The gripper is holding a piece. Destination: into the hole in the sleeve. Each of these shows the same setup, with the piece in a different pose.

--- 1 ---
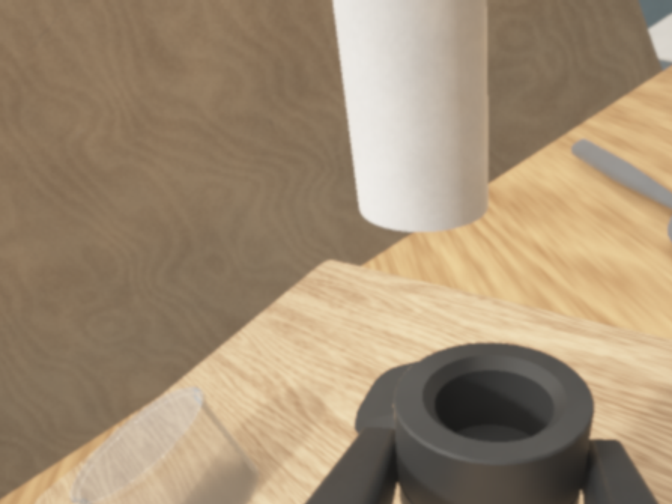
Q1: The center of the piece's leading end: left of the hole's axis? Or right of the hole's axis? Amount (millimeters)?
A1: 12.0 mm left
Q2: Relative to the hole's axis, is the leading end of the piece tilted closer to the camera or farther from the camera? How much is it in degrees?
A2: 0.5 deg closer
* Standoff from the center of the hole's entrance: 27.8 mm

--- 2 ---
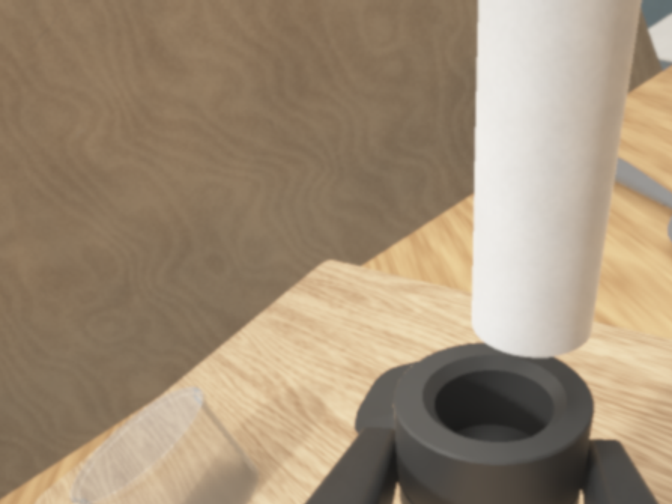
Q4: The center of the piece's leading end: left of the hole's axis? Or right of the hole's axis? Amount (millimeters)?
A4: 5.5 mm right
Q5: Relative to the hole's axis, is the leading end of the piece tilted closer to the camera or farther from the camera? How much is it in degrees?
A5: 0.0 deg
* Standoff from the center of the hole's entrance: 11.3 mm

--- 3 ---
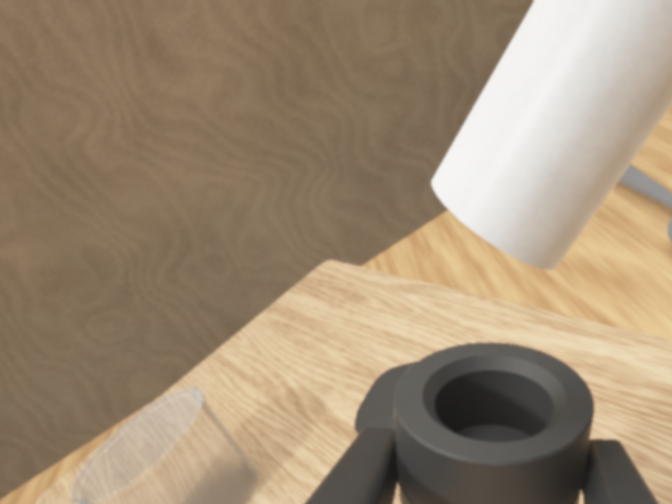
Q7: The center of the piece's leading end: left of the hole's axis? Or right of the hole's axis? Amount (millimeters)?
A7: 0.9 mm left
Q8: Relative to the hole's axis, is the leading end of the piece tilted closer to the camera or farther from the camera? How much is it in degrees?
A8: 6.8 deg closer
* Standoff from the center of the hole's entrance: 33.4 mm
